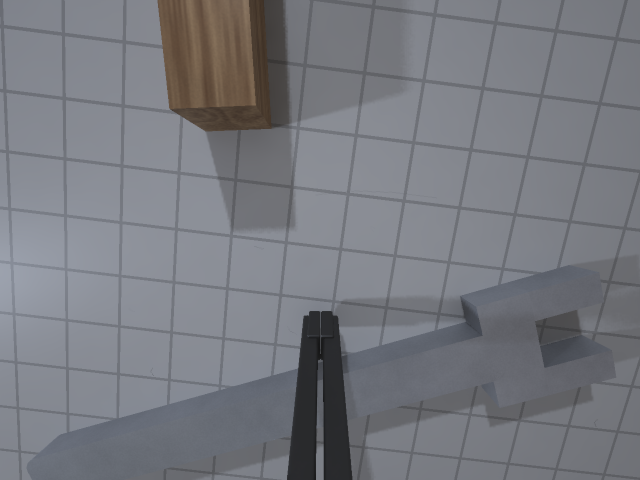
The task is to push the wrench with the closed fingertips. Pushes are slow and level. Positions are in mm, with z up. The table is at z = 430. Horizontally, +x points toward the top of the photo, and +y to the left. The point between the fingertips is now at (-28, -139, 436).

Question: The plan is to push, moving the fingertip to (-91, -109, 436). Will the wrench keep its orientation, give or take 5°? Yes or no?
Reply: No

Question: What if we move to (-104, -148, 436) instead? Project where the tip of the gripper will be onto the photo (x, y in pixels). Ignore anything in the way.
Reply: (338, 457)
